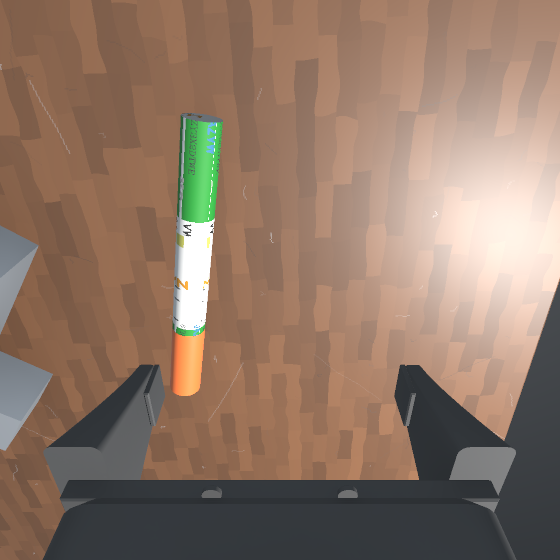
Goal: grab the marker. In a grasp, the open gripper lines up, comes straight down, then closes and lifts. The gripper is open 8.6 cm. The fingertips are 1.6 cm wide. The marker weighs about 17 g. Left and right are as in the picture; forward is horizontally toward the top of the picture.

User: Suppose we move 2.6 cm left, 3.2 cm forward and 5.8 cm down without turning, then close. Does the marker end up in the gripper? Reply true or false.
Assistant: true

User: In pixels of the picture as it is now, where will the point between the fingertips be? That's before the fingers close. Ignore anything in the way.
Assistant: [222, 236]
